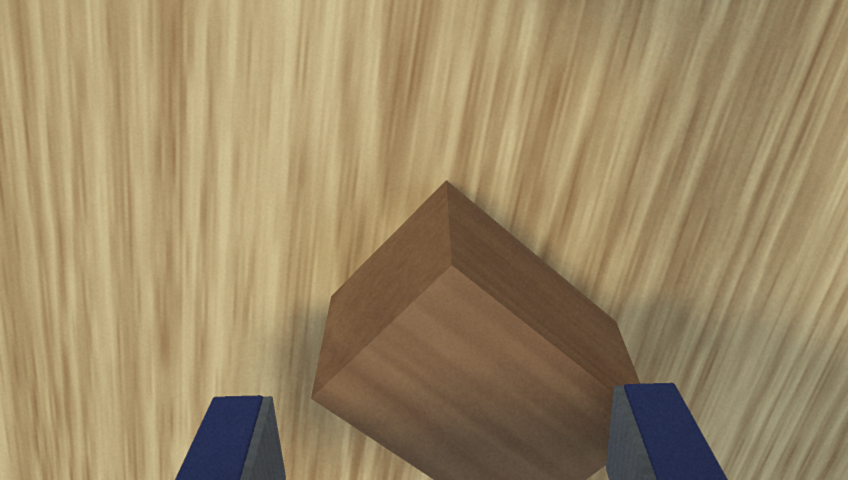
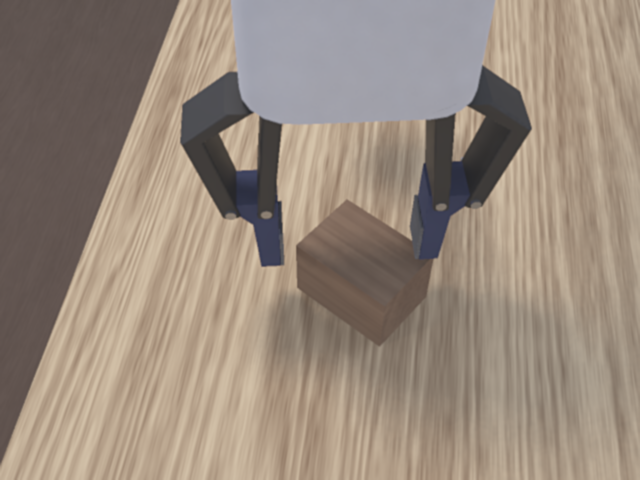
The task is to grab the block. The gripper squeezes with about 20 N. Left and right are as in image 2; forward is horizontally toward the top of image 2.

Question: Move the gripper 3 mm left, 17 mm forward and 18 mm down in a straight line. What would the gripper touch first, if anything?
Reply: The block
